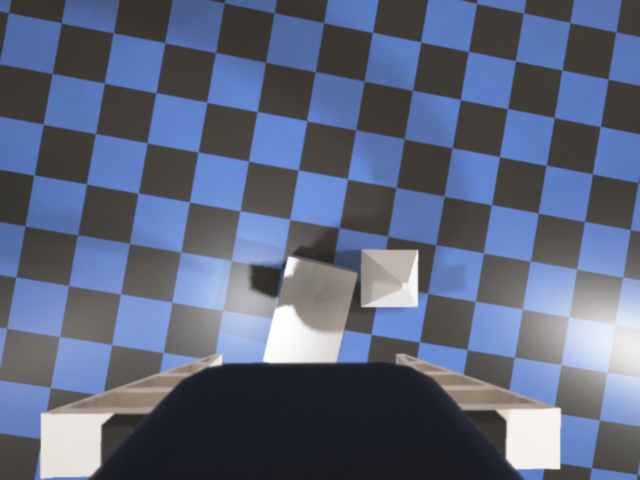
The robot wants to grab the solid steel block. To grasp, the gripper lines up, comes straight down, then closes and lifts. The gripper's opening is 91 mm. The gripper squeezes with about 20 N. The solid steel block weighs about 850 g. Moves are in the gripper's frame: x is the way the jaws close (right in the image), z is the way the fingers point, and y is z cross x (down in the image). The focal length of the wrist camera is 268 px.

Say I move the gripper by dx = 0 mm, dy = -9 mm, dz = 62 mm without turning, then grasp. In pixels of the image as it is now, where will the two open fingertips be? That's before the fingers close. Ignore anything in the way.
[249, 311] and [369, 311]

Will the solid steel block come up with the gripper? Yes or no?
Yes

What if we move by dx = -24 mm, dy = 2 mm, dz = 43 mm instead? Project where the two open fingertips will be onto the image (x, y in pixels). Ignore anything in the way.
[206, 334] and [341, 334]

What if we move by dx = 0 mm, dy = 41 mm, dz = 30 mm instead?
[236, 403] and [380, 401]

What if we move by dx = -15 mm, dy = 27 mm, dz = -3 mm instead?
[189, 414] and [368, 412]

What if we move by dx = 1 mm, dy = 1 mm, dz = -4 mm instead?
[221, 365] and [400, 364]

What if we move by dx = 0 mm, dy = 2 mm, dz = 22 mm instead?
[233, 346] and [384, 345]

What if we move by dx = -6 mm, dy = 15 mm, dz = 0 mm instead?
[210, 388] and [385, 387]
